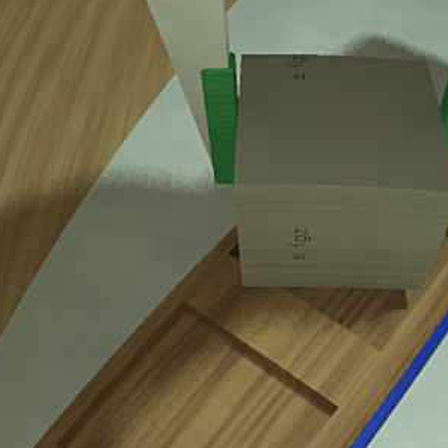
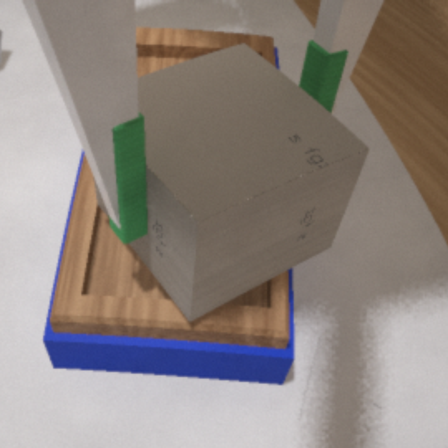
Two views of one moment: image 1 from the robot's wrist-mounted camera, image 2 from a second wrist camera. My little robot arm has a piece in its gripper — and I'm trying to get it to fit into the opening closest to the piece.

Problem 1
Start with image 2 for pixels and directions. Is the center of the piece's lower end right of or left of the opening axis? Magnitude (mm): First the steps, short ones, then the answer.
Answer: Leading end at (213, 222), opening at (181, 226)
Gap along the axis ≈ 3.4 mm
Pushed straight in, it lands at (212, 229)
Its miss has a component of 30.7 px right
Scale that way ≈ 3.45 px/mm
Offset = 30.7 / 3.45 = 8.9 mm
Final answer: Right, 8.9 mm
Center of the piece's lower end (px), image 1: (329, 217)
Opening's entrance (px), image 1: (353, 239)
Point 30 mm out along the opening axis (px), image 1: (366, 169)
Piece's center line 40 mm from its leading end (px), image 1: (342, 114)
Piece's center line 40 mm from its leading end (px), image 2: (224, 118)
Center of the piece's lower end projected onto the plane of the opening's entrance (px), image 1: (328, 224)

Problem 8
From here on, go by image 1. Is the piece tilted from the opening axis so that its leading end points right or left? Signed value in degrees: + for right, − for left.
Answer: 0
